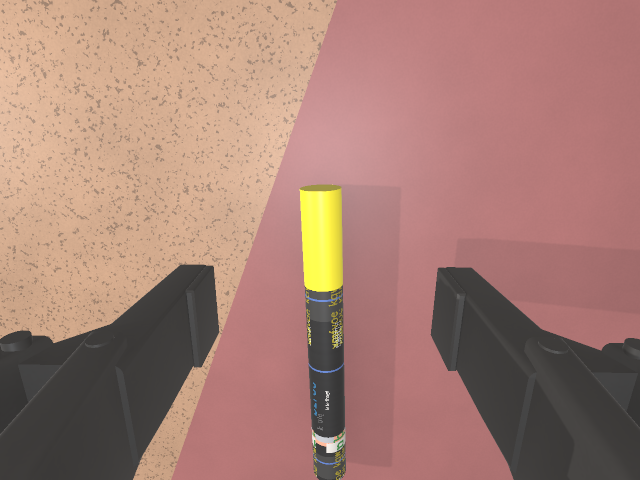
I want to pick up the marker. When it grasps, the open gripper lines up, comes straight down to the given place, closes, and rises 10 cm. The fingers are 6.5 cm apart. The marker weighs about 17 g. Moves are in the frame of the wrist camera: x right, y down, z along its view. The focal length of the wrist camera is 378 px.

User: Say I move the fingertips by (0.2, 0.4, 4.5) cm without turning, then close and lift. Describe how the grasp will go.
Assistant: It's held firmly, and lifts cleanly.

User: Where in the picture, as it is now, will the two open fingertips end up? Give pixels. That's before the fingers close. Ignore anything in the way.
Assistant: (251, 292) and (405, 293)
